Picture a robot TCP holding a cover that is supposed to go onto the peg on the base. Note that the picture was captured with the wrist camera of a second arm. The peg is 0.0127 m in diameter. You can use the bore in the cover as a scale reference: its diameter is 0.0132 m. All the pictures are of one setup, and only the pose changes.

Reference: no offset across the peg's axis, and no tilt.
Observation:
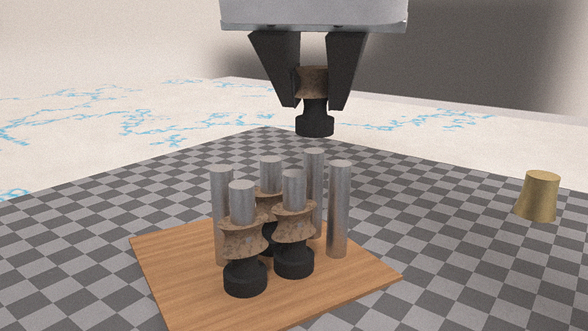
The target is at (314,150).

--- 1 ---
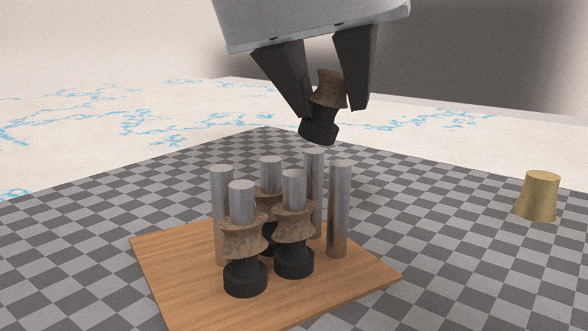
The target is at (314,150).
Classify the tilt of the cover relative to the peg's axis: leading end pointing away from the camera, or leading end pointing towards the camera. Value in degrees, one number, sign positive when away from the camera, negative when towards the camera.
+5

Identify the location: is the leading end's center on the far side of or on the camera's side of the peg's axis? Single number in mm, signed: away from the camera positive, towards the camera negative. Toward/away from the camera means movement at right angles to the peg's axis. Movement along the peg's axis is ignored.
-2

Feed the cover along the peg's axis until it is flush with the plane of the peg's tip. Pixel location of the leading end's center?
(315,151)

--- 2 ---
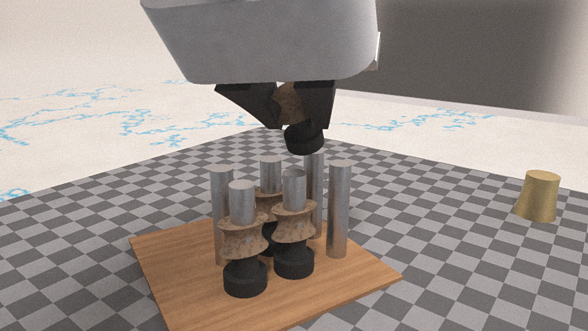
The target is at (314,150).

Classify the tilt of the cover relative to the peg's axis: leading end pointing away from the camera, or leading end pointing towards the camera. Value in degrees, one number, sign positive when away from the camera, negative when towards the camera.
+22

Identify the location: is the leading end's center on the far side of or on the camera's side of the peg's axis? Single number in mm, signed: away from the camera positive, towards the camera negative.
-2

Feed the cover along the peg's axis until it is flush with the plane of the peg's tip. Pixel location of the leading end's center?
(305,151)

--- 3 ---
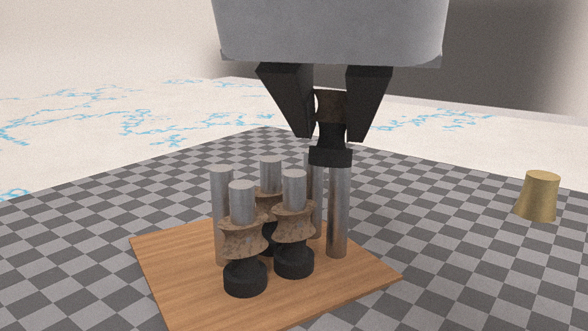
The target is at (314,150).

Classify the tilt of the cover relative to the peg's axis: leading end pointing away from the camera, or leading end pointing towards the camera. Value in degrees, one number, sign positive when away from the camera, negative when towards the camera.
-13

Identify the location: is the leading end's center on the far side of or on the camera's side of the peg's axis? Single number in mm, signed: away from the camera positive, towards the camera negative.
-33

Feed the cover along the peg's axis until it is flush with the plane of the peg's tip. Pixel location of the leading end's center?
(329,169)
